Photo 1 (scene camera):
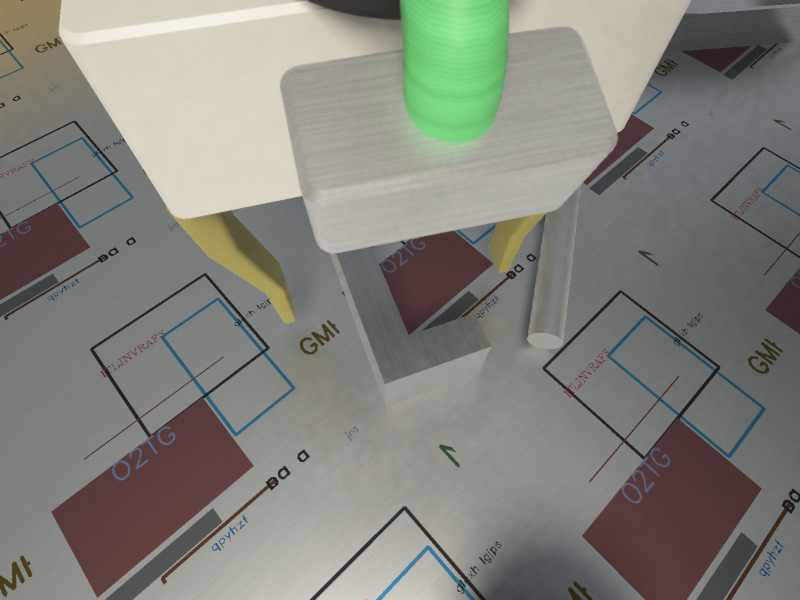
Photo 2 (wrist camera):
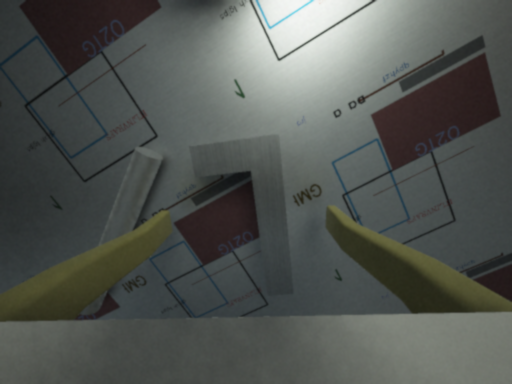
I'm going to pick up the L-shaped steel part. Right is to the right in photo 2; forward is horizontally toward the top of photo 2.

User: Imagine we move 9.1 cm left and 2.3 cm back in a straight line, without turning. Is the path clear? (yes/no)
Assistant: no
